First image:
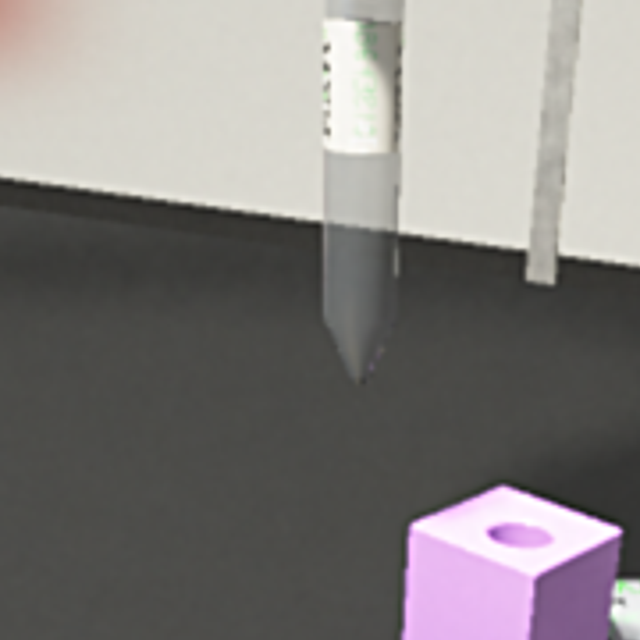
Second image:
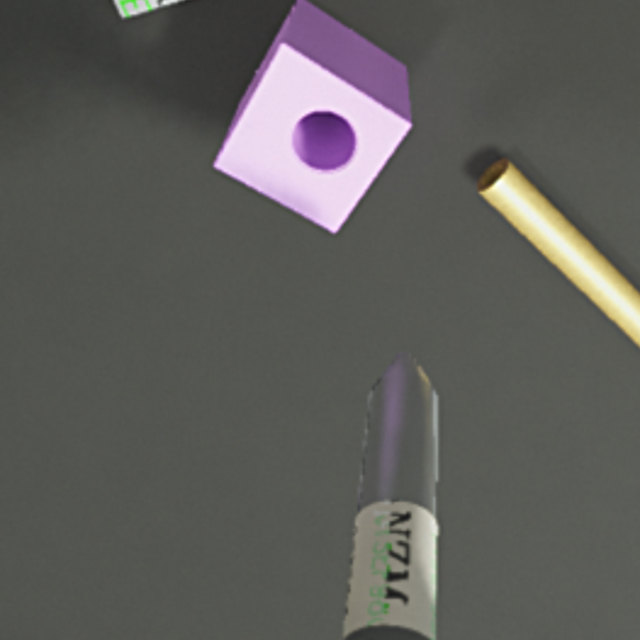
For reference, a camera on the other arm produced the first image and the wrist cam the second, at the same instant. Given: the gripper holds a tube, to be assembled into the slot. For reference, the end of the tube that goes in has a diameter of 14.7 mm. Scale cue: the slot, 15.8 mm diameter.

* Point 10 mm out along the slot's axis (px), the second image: (321, 159)
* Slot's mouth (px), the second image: (323, 142)
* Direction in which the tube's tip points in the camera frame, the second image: [0.06, -0.63, 0.77]
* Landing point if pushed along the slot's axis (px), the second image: (401, 265)
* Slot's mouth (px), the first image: (520, 533)
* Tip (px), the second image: (405, 357)
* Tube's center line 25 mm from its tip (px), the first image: (360, 258)
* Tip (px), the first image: (359, 381)
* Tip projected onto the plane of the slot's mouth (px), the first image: (353, 551)
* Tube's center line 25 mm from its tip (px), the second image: (400, 439)

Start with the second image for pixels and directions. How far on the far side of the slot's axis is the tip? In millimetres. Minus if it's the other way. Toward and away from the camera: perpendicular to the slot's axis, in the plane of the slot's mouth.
34.9

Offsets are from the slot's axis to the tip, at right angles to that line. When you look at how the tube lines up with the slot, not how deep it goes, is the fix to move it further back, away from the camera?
No
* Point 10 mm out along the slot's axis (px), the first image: (524, 493)

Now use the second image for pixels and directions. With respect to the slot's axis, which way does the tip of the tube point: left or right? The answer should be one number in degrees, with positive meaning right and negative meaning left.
3
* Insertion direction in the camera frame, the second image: [0.00, -0.61, 0.80]

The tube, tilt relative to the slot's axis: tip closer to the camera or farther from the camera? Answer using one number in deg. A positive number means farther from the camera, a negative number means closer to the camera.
-2

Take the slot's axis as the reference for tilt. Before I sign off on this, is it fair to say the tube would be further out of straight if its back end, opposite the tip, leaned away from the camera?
Yes
